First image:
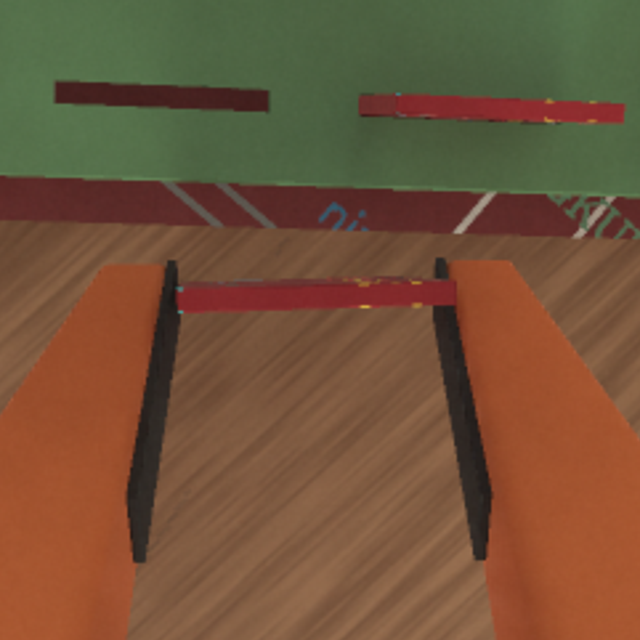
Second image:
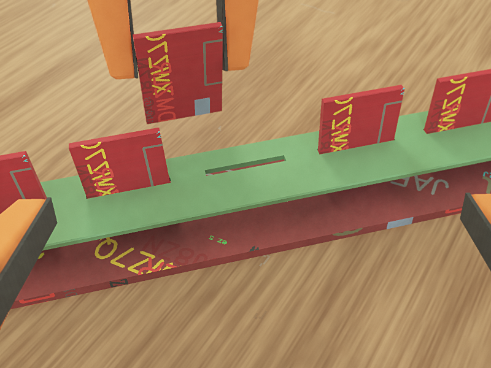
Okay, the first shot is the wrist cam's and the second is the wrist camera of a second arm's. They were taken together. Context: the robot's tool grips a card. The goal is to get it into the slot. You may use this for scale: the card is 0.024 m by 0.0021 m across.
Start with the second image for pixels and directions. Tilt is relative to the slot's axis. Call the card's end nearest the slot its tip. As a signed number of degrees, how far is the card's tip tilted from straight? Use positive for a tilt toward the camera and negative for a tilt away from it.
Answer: -7°
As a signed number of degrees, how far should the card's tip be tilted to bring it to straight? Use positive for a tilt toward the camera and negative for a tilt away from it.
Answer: +7°
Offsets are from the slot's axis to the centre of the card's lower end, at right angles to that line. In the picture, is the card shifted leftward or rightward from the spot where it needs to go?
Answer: It's shifted leftward.
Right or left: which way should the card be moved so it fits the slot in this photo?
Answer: right
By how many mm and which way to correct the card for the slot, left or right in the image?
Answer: 17 mm right
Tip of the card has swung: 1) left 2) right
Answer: 1
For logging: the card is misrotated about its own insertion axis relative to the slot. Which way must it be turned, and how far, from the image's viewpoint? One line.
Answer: clockwise 3 degrees
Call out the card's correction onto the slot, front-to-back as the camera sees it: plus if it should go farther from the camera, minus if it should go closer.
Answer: -19 mm
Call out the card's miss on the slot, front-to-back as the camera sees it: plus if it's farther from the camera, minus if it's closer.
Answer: +19 mm
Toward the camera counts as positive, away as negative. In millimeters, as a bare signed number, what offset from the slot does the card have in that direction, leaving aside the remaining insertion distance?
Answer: -19
